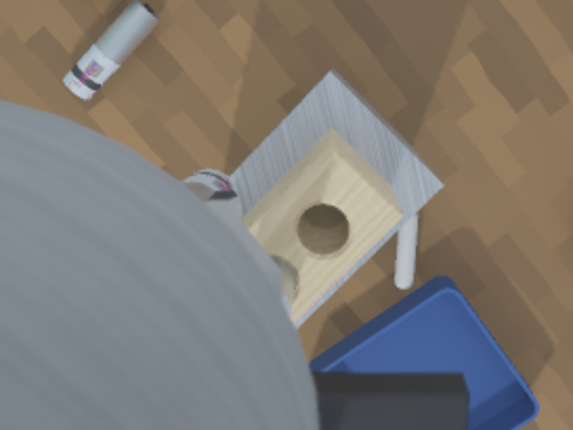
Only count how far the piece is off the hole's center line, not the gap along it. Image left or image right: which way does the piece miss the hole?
Image left

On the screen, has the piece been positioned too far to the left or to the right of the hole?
It has been positioned too far to the left.

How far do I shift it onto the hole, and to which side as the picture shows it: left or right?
36 mm to the right

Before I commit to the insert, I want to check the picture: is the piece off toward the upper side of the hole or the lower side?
It's off toward the upper side in the picture.
